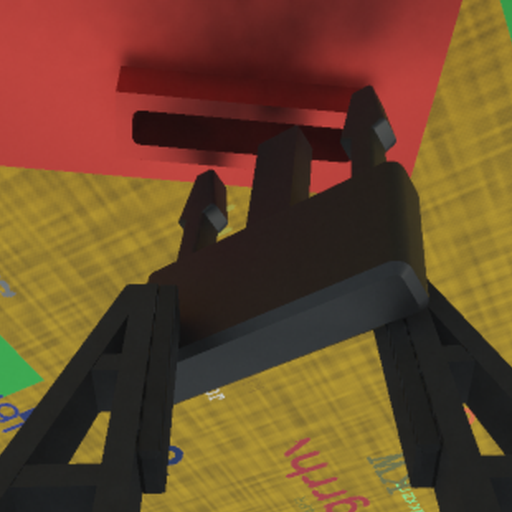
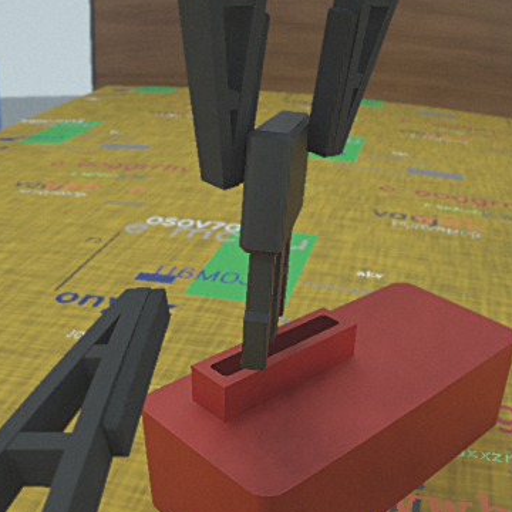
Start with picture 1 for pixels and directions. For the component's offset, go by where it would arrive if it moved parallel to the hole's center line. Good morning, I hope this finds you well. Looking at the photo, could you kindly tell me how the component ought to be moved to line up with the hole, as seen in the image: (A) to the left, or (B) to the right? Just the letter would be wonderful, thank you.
A

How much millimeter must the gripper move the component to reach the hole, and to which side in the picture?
5.9 mm to the left

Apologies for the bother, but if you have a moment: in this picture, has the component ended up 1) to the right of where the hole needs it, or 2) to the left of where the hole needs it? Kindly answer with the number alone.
1

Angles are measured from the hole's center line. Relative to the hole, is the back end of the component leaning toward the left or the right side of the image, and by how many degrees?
Toward the left side, 6.1 degrees

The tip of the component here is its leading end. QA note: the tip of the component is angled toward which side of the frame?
Right

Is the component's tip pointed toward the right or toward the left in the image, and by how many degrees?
Toward the right, 6.1°

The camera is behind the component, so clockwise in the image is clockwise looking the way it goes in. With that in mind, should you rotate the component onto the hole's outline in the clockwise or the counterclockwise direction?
Rotate it in the clockwise direction.

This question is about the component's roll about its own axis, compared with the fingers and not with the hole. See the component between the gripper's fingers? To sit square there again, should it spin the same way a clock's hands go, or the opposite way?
It should spin the same way as a clock's hands, by 31.0°.

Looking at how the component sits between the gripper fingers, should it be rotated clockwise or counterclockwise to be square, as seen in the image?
Clockwise
